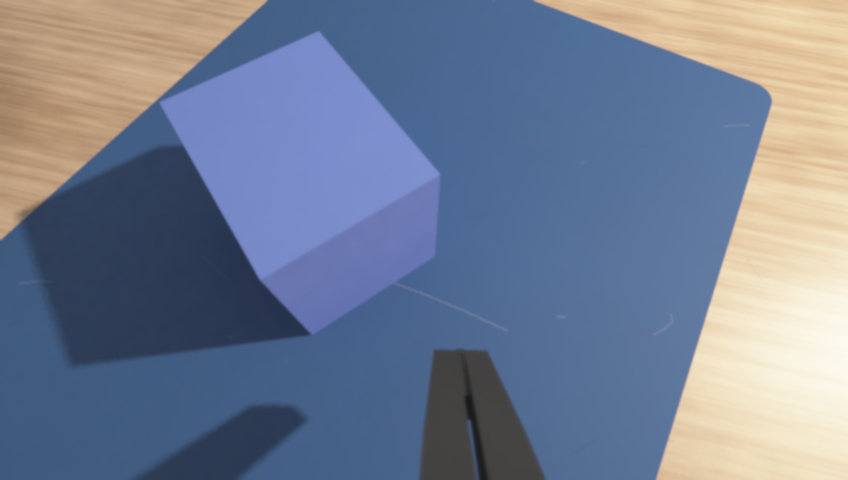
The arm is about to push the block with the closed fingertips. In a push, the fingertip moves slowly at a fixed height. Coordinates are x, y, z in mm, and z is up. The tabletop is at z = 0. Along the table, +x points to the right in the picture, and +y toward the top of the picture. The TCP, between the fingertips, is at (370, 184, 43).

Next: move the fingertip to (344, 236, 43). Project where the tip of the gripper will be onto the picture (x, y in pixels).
(373, 194)

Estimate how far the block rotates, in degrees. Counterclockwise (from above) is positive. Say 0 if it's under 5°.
8

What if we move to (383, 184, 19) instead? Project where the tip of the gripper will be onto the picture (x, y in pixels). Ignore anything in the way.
(494, 373)
